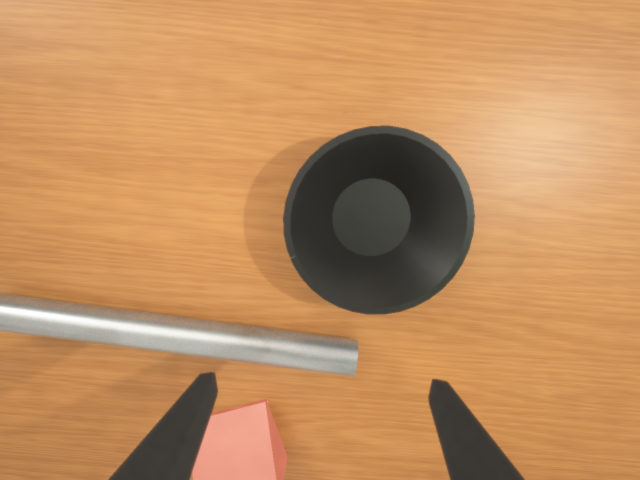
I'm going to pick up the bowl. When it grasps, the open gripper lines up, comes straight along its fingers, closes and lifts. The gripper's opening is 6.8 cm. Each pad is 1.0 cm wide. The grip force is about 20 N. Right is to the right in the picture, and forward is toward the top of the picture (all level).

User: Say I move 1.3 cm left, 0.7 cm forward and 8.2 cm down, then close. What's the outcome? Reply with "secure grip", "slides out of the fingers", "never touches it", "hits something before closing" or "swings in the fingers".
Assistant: hits something before closing

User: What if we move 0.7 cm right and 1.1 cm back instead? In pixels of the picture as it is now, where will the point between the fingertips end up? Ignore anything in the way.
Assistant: (342, 414)

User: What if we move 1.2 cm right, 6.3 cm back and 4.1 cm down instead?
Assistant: (349, 453)

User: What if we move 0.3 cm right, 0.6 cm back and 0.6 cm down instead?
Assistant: (331, 390)

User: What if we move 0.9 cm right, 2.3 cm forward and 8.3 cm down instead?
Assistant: (342, 255)
